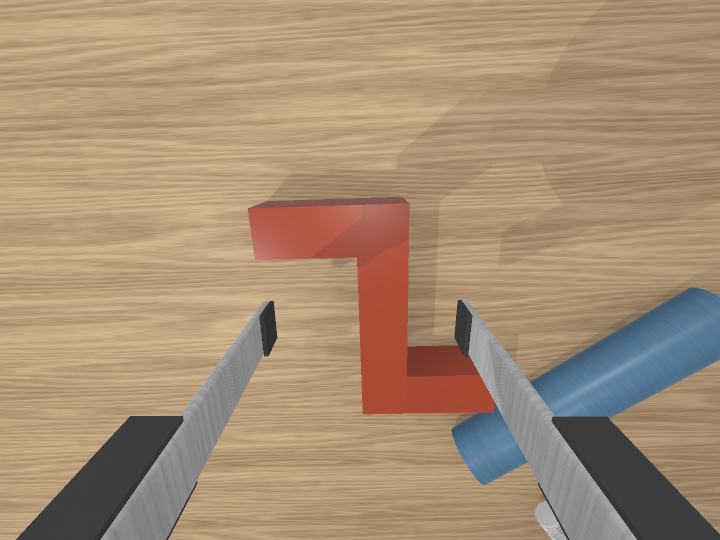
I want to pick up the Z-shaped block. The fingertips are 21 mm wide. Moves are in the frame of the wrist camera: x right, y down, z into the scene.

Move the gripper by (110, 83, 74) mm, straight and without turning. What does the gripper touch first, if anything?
The Z-shaped block

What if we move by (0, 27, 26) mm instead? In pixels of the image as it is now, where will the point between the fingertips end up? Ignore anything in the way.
(364, 358)

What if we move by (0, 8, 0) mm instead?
(365, 334)

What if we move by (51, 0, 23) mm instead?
(454, 313)

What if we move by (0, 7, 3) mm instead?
(365, 332)

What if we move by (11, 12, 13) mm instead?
(384, 337)

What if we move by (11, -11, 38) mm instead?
(382, 292)

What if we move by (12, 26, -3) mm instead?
(390, 373)

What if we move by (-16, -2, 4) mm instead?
(334, 313)
